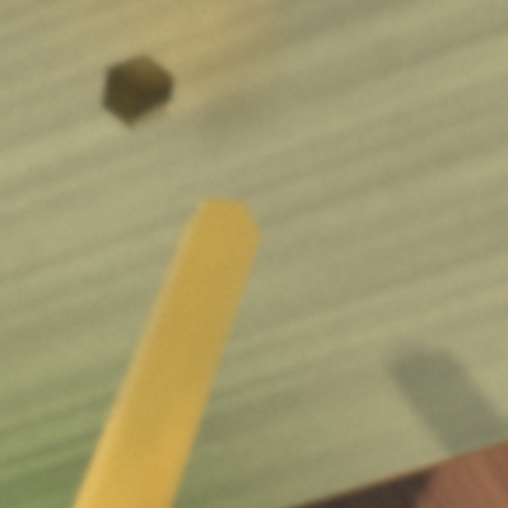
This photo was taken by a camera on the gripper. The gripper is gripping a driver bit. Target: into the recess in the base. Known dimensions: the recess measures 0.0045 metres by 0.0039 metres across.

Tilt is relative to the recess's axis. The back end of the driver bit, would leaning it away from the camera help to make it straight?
No
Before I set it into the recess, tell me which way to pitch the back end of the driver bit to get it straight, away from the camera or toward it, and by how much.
Toward the camera by 2°
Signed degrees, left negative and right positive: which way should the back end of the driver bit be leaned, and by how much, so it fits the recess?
+9°
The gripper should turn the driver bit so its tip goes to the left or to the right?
So the tip goes to the left.
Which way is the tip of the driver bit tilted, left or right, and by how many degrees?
Right, 9 degrees
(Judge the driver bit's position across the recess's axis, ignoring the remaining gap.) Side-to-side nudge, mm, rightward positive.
-5 mm
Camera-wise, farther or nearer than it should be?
Farther
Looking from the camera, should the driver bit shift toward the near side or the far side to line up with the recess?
Near side
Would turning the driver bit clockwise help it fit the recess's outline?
No.
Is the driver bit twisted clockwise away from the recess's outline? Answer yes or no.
Yes
